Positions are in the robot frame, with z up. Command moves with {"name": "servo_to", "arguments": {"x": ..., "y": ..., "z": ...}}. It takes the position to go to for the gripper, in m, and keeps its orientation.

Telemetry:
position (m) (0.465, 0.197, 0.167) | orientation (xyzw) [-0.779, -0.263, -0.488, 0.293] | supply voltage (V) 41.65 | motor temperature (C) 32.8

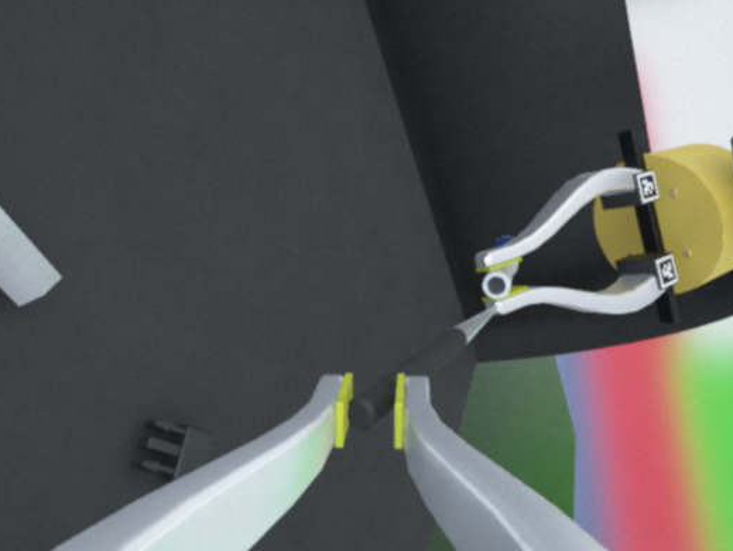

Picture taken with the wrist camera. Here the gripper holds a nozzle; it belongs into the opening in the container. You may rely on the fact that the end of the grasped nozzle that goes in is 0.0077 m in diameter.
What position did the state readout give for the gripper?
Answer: (0.465, 0.197, 0.167)
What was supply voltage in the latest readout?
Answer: 41.65 V
